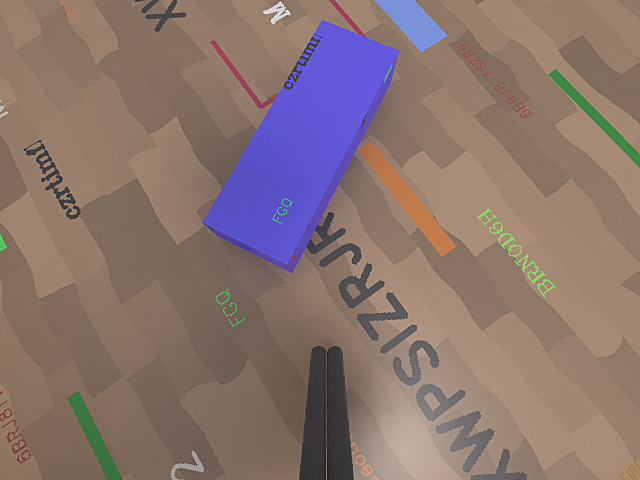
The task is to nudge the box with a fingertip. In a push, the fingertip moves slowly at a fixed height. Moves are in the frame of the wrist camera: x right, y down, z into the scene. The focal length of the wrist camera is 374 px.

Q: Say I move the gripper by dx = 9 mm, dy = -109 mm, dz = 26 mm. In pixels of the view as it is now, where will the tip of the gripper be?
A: [345, 111]

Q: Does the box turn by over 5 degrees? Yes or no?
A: Yes
